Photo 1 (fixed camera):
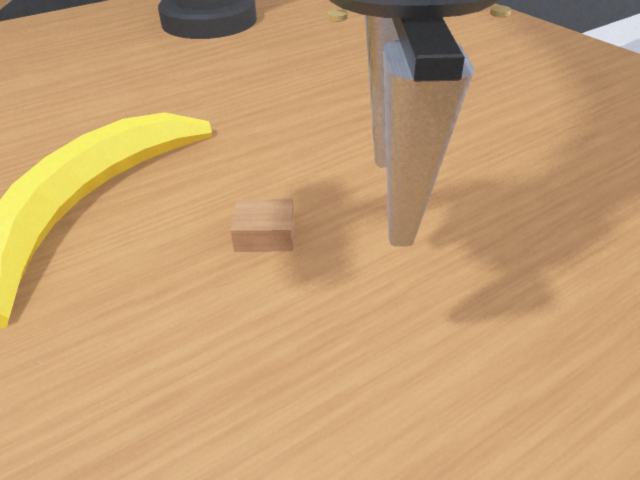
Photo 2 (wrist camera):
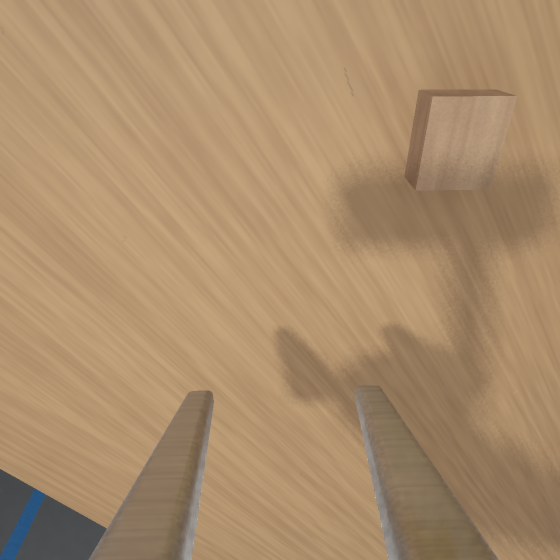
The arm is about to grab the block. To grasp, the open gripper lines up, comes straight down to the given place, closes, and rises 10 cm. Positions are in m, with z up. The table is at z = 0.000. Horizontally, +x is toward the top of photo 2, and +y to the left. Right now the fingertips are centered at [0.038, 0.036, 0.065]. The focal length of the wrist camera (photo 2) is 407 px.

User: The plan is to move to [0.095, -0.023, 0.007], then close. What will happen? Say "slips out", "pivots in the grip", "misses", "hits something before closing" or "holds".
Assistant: holds

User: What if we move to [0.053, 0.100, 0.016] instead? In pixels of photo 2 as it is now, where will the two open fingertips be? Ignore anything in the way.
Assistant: [51, 265] and [161, 261]

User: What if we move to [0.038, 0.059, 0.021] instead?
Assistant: [165, 305] and [273, 301]

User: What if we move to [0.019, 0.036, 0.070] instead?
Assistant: [216, 452] and [351, 448]

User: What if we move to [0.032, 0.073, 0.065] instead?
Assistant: [87, 413] and [226, 408]

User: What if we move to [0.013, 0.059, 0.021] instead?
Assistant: [175, 355] and [274, 352]

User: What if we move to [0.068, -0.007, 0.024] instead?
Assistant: [352, 234] and [474, 230]
